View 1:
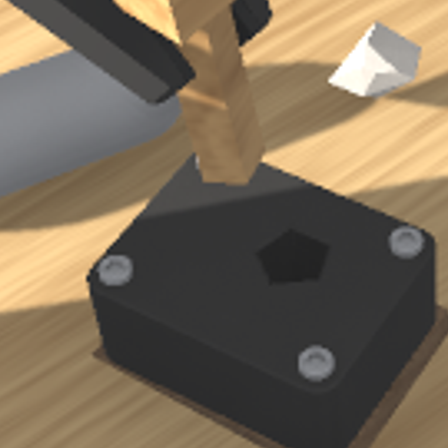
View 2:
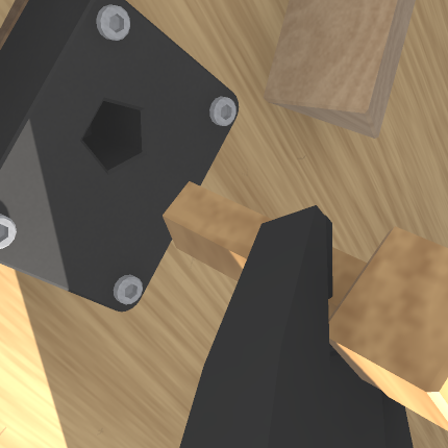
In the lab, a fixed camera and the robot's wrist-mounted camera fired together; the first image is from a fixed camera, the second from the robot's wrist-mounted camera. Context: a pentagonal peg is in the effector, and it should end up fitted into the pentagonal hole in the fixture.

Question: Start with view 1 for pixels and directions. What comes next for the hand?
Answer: Tilt the pentagonal peg's tail end 5 degrees right and 2 degrees farther from the camera, pivoting on its leading end. Roll it 11 degrees counterclockwise, as seen from its tail end. Move the pentagonal peg 9.6 mm right and 2.0 mm closer to the camera. Then slide it straight in.
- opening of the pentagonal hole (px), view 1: [293, 255]
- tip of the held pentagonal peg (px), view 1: [230, 161]
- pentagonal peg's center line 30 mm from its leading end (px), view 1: [199, 48]
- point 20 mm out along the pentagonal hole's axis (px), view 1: [285, 186]
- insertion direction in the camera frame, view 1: [0.03, 0.67, 0.74]
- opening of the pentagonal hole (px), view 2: [117, 135]
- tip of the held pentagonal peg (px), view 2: [190, 214]
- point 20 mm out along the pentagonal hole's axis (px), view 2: [175, 155]
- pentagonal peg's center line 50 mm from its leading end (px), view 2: [406, 321]
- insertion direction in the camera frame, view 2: [-0.72, -0.29, 0.63]
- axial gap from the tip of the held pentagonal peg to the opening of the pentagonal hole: 26.7 mm
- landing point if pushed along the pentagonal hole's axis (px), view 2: [113, 182]
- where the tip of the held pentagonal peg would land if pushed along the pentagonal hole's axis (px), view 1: [243, 253]
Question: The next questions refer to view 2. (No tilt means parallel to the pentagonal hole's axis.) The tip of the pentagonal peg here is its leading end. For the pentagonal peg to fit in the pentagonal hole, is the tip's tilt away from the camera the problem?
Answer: No
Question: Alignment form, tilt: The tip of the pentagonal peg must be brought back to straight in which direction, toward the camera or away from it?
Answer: The tip must be brought back 4° away from the camera.
